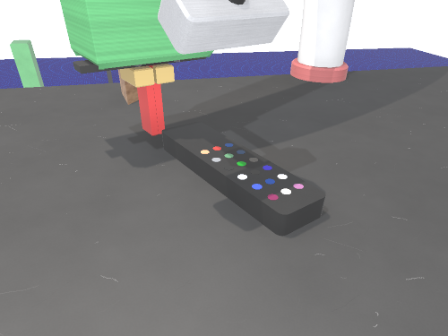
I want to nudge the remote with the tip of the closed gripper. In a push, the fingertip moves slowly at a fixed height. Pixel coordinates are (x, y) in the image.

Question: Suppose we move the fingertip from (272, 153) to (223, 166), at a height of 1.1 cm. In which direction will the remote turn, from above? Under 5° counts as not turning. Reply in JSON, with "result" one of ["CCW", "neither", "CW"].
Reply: {"result": "neither"}
